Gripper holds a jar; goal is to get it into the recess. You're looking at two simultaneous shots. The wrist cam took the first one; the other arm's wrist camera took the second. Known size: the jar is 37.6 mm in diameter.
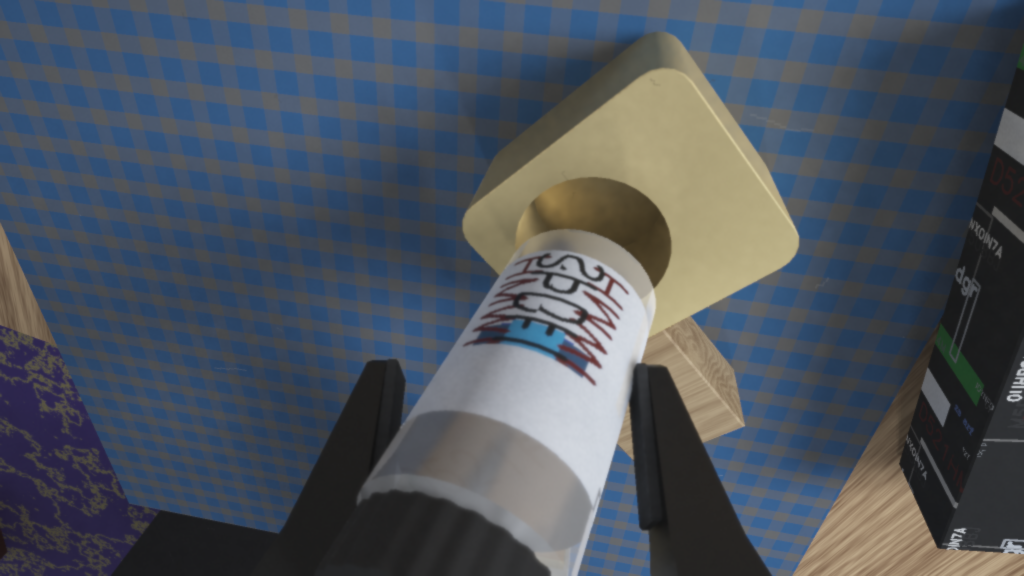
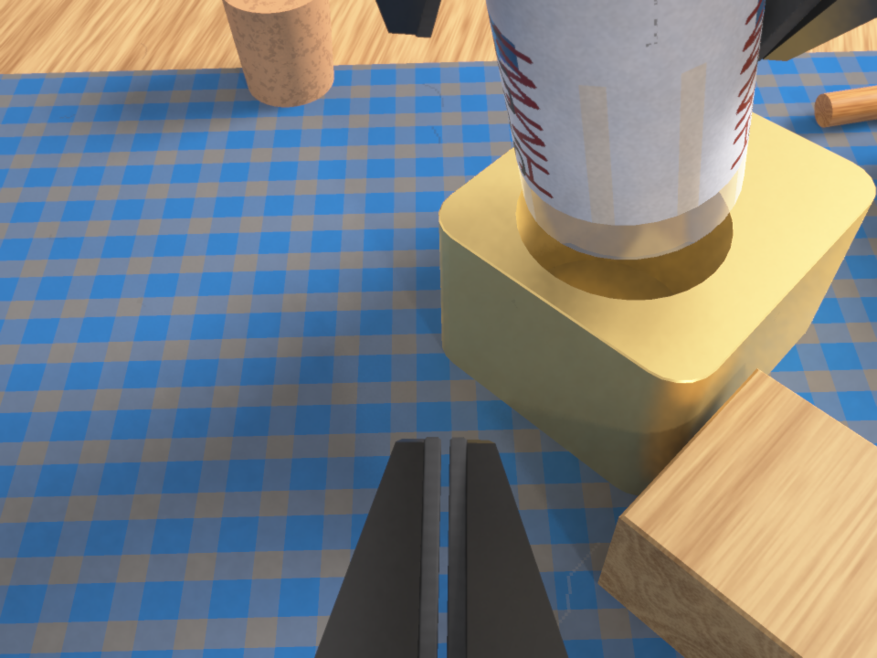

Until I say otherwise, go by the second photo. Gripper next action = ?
Swing the jar's back end 9° right and 8° away from the camera, pivoting on its leading end. Move the jar 4.4 mm away from the camera. Then slide it straight in.
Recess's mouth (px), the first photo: (591, 249)
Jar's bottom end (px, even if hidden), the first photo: (580, 290)
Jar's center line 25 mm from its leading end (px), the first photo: (549, 356)
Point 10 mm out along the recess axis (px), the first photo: (589, 269)
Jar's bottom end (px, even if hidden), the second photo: (630, 178)
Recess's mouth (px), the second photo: (623, 217)
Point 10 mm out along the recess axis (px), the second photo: (631, 178)
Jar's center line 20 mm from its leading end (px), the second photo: (627, 95)
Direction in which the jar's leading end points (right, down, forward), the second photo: [0.20, 0.52, 0.83]
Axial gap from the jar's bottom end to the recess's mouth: 13.8 mm
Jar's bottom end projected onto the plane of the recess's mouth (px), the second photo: (619, 233)
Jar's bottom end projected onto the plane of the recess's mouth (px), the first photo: (584, 262)
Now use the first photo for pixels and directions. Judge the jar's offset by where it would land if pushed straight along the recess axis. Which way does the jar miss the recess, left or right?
left
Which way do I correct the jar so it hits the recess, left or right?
right
